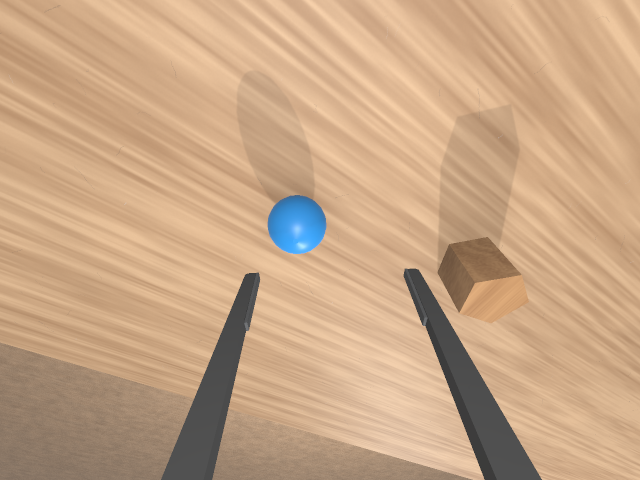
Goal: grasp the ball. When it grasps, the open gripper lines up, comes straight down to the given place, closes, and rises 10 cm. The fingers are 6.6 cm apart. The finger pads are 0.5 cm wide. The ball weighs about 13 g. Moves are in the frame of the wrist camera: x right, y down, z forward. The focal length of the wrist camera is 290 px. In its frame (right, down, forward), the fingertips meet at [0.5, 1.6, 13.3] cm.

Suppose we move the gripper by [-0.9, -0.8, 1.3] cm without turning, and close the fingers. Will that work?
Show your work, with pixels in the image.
Open fingertips: [246, 256] and [377, 252]
Their height above the table: 4.6 cm
Way in: clear.
Between the pads: nothing. They close 1.2 cm short of it.
Answer: No.

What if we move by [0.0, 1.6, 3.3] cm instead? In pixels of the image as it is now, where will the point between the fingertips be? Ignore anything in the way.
[329, 295]

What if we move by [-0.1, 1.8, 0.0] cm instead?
[330, 312]

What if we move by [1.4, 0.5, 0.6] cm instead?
[361, 282]

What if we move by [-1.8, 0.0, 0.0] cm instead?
[291, 273]

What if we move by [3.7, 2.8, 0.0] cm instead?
[412, 334]

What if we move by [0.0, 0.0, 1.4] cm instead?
[330, 270]

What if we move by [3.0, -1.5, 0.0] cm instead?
[396, 240]

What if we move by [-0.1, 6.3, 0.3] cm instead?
[328, 407]
